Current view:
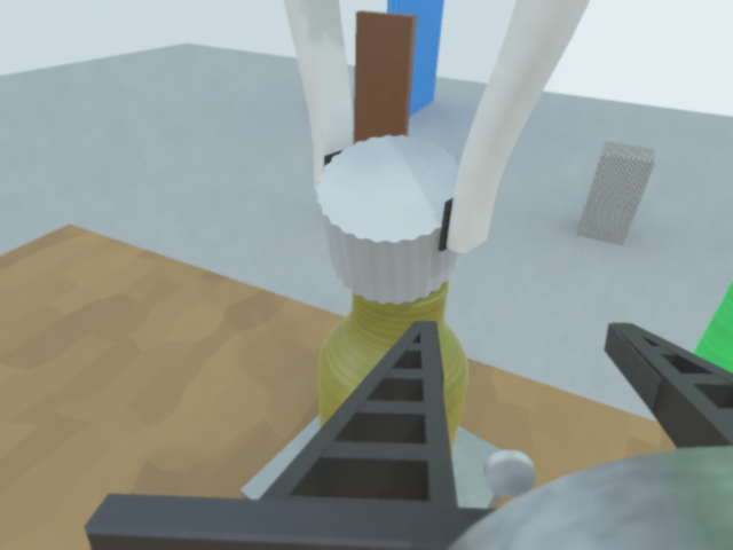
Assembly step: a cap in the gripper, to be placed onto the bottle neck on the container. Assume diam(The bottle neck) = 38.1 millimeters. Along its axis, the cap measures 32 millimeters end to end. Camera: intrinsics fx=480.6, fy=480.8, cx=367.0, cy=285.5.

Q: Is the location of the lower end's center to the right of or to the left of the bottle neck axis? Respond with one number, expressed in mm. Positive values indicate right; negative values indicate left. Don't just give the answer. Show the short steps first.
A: Lower end at x=393, y=250, bottle neck at x=400, y=275
Gap along the axis ≈ 18.1 mm
Pushed straight on, it lands at x=390, y=292
Its miss has a component of 9.0 px left
Scale that way ≈ 2.62 px/mm
Offset = 9.0 / 2.62 = 3.4 mm
So: -3.4

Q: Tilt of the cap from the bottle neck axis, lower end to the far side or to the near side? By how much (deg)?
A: 22° to the far side

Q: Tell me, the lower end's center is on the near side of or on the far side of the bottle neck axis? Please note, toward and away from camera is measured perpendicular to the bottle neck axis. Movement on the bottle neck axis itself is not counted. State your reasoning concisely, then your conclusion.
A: Lower end at x=393, y=250, bottle neck at x=400, y=275
Gap along the axis ≈ 18.1 mm
Pushed straight on, it lands at x=390, y=292
Its miss has a component of 17.4 px to the near side
Scale that way ≈ 1.48 px/mm
Offset = 17.4 / 1.48 = 11.8 mm
So: near side
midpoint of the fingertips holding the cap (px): x=393, y=216
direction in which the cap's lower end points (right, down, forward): [0.07, 0.56, 0.83]
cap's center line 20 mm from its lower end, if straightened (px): x=397, y=197
